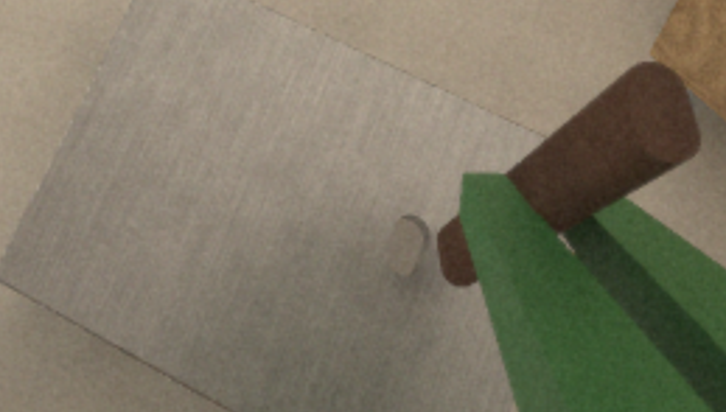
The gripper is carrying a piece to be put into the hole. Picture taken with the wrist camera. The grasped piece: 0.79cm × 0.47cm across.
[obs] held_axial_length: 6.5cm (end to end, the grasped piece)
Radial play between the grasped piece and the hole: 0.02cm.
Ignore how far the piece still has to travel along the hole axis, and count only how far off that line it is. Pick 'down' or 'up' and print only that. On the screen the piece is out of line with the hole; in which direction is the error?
down

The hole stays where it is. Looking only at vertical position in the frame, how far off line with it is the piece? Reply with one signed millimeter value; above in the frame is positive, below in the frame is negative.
-3.3 mm

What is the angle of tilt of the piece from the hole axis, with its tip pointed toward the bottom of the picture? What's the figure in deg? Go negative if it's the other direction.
5

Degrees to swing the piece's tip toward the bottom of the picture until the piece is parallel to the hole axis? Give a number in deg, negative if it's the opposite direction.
-5

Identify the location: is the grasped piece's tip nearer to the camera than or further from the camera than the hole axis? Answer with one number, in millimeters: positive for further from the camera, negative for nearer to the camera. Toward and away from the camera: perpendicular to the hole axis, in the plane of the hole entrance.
3.3

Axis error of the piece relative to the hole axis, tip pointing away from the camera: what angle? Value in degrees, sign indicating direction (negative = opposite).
1

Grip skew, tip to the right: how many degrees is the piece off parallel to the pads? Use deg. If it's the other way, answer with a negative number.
4

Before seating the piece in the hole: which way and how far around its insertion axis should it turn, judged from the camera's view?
clockwise 27°

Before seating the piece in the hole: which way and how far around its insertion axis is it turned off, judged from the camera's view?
counterclockwise 27°

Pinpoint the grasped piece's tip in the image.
(457, 255)

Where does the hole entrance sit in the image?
(408, 244)

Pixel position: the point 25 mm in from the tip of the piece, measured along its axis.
(512, 216)

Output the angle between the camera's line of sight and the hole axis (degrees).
16°

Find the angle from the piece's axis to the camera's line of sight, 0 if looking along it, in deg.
17°

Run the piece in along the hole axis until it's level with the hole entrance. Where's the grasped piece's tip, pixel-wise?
(441, 260)

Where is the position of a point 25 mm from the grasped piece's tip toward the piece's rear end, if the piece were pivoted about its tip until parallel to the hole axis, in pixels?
(524, 233)
